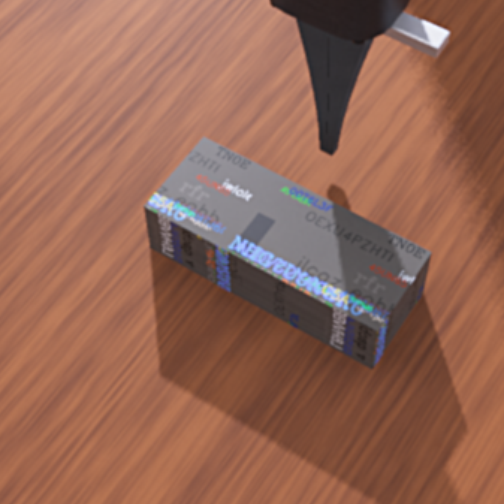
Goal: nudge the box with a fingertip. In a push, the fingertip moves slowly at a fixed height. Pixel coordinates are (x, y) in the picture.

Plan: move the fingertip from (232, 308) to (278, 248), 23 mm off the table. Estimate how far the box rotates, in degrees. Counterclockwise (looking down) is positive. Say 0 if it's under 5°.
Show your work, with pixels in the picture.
In the picture, it goes mostly up.
The center of mass is at (285, 249). Projected to the push's height, it's at (286, 237).
The push's line passes through the center of mass.
Pushing up, through the center of mass, slides it with almost no turn.
Answer: 0
